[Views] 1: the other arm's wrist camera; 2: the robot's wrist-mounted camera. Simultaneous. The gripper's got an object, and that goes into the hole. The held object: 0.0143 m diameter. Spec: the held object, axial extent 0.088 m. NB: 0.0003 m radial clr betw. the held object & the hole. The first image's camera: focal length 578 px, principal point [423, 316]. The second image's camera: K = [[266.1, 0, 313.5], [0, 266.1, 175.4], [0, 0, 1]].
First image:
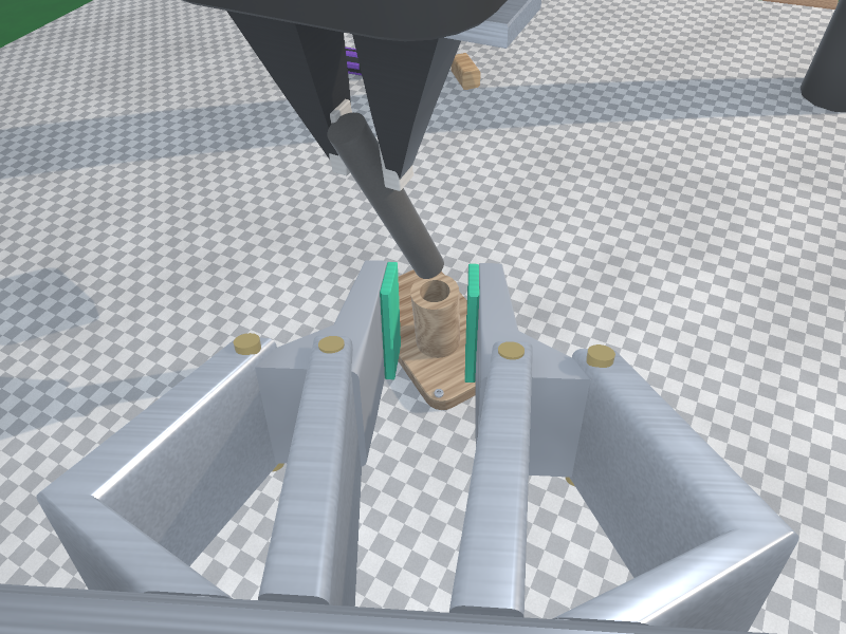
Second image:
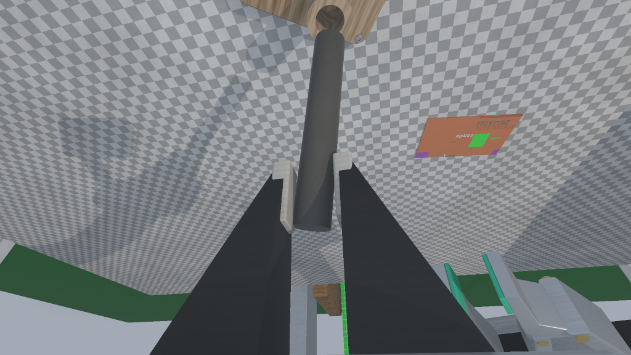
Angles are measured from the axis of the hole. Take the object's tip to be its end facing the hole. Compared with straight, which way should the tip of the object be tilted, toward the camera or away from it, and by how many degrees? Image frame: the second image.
Away from the camera, 17°

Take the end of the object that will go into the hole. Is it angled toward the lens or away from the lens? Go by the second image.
Toward the lens

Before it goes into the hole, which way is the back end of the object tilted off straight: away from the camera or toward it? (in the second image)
The back end is tilted 17° away from the camera.

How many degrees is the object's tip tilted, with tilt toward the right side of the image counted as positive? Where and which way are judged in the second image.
8°

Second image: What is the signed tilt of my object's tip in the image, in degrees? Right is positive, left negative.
8°

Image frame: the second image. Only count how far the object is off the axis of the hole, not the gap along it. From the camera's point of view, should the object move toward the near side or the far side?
Toward the near side.

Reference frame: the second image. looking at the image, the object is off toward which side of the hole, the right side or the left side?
the left side

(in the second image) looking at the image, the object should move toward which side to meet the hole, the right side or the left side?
the right side
